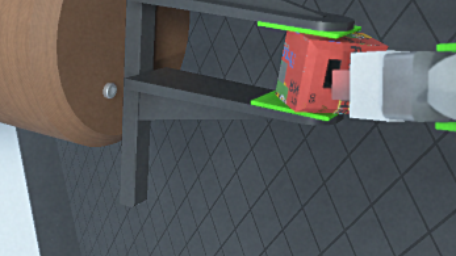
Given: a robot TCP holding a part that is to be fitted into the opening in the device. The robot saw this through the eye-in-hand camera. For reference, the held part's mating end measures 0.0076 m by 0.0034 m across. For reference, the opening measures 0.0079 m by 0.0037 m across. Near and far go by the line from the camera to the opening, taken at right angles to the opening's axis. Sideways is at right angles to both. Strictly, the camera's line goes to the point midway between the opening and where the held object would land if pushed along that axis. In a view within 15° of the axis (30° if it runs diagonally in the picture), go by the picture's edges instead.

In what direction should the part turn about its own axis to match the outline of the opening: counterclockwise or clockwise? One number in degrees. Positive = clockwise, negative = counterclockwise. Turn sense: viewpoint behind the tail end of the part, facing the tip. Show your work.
Across its tip, its midline runs from (337, 99) to (337, 70)
Matched to the opening, that would run from (336, 99) to (338, 70)
So it's rolled about 2° counterclockwise
=> 2

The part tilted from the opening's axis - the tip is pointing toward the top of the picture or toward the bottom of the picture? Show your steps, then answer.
Tip at (337, 85)
30 mm back along its center line: (405, 86)
If it were straight, that would be at (398, 128)
The difference has a component of 38.5 px toward the top of the picture
At about 4.45 px/mm, that's 38.5 / 4.45 = 8.7 mm
Its tail end leans asin(8.7 / 30) = 17° that way, so its tip points toward the bottom of the picture
=> Down

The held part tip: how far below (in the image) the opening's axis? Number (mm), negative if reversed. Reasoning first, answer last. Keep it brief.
Tip at (337, 85), opening at (332, 73)
Gap along the axis ≈ 3.8 mm
Pushed straight in, it lands at (331, 80)
Its miss has a component of 6.0 px toward the bottom of the picture
Scale that way ≈ 3.73 px/mm
Offset = 6.0 / 3.73 = 1.6 mm
=> 1.6

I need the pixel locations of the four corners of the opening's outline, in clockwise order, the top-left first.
(329, 59), (341, 60), (335, 88), (323, 87)

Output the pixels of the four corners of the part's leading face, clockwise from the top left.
(332, 70), (343, 70), (342, 99), (331, 99)

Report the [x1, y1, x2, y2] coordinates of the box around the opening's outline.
[323, 59, 341, 88]

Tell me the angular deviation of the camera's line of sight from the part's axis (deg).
30°

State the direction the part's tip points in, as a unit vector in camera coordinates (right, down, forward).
[-0.45, -0.01, 0.89]

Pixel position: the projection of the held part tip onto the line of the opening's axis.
(338, 78)
